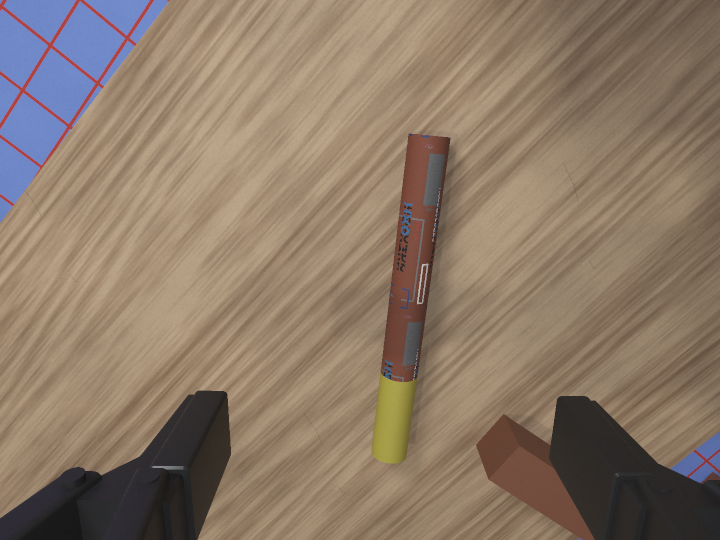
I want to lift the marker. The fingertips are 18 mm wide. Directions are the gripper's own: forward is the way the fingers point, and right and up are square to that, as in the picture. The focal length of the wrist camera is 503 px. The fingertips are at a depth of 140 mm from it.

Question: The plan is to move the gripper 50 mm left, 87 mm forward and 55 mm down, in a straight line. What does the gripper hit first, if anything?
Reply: The marker
